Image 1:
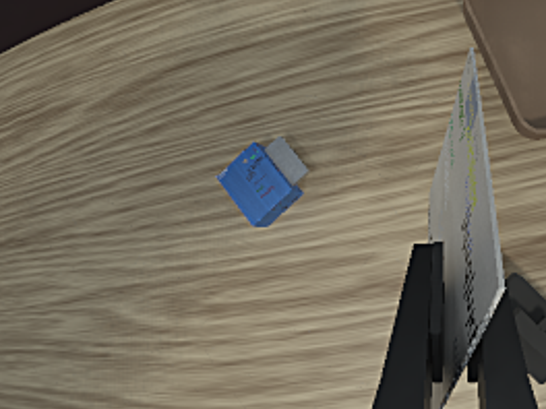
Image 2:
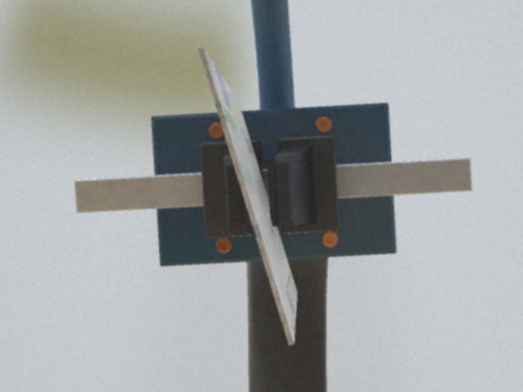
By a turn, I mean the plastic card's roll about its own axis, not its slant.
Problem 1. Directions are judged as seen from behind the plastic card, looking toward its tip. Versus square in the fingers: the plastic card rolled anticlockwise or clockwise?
Clockwise
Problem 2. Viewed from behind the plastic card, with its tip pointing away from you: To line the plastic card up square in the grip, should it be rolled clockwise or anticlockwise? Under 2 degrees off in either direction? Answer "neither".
Anticlockwise
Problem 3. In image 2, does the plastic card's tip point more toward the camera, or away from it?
Toward
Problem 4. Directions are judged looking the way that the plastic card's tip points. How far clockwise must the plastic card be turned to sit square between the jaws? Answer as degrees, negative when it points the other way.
-13.9
